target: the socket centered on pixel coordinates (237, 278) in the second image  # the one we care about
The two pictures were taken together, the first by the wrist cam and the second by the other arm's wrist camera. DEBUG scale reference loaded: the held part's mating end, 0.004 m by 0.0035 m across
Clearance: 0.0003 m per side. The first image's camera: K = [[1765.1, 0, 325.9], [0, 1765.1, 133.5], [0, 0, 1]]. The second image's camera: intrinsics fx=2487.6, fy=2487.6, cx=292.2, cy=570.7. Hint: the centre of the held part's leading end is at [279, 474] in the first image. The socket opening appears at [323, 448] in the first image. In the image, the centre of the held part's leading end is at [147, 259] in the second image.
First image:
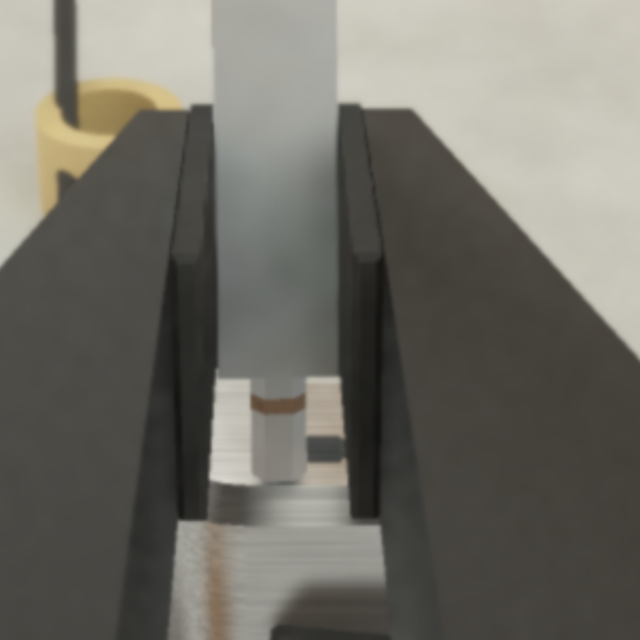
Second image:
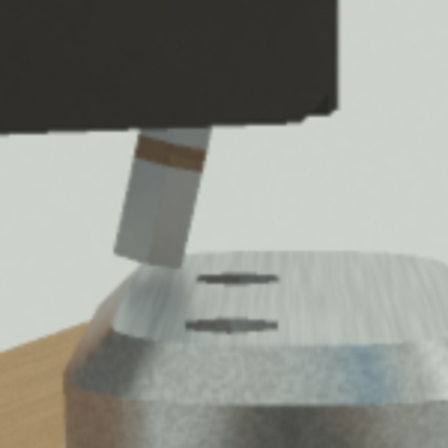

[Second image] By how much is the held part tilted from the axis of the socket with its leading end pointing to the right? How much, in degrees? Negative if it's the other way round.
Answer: -13.0
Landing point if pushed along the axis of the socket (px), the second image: [147, 270]
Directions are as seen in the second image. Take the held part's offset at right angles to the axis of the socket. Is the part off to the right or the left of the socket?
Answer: It's off to the left.
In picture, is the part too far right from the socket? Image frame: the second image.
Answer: No
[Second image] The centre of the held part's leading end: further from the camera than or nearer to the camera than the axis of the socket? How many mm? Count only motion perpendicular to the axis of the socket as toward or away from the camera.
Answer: Further, 3.4 mm
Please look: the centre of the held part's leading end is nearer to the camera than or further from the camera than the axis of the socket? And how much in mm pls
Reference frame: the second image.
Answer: Further, 3.4 mm
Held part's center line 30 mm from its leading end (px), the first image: [274, 60]
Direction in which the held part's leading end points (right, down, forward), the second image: [-0.23, 0.95, 0.23]
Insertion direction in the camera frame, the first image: [0.00, 0.94, 0.33]
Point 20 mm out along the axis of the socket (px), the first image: [324, 200]
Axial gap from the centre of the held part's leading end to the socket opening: 0.5 mm
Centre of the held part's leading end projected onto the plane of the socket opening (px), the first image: [279, 480]
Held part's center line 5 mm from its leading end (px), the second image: [168, 161]
